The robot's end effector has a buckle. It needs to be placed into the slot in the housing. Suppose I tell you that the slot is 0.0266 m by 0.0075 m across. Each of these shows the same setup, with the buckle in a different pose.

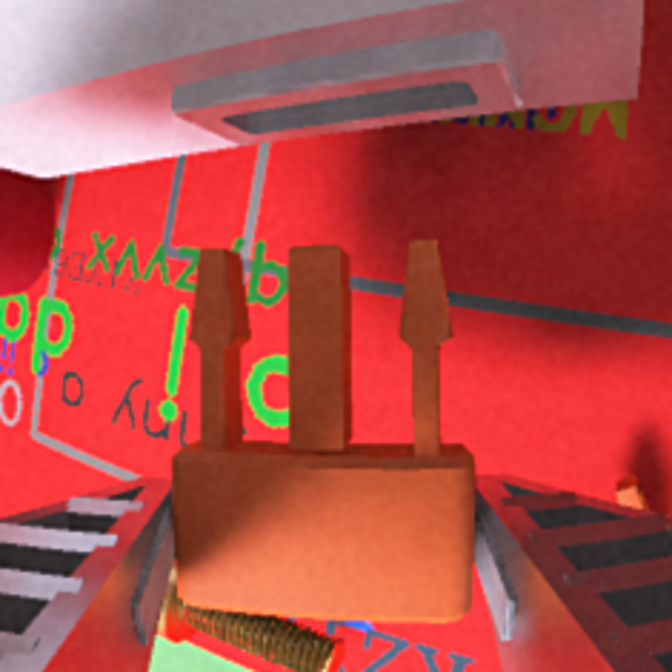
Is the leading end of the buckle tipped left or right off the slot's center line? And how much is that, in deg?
0°

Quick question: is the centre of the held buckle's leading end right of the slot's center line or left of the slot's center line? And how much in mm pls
left, 3 mm

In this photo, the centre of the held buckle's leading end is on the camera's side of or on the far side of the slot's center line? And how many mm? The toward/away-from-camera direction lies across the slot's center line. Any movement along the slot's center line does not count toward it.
far side, 1 mm

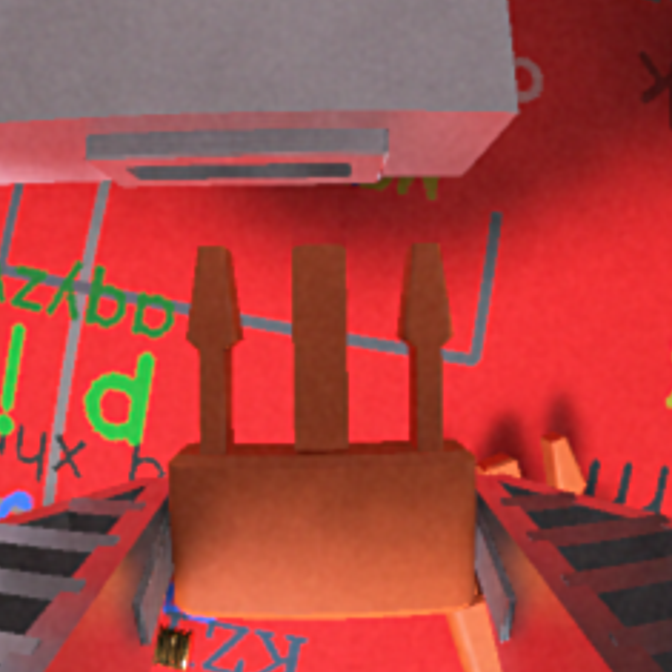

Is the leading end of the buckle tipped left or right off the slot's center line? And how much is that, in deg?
0°

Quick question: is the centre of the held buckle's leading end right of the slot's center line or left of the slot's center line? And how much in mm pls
right, 9 mm

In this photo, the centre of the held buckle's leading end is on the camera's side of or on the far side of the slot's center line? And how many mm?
camera's side, 12 mm

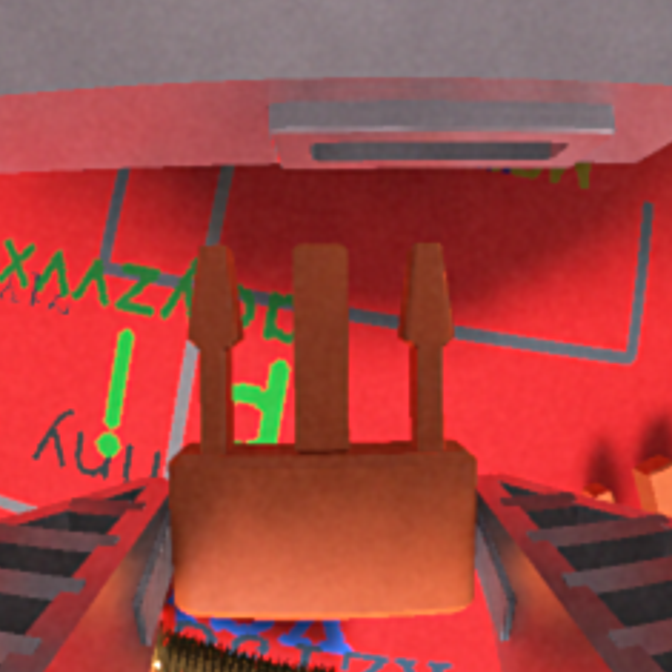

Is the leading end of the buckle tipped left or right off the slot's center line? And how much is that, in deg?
0°

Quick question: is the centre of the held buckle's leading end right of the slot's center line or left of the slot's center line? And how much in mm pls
left, 12 mm

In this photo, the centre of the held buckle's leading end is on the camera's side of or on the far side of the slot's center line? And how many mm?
camera's side, 2 mm
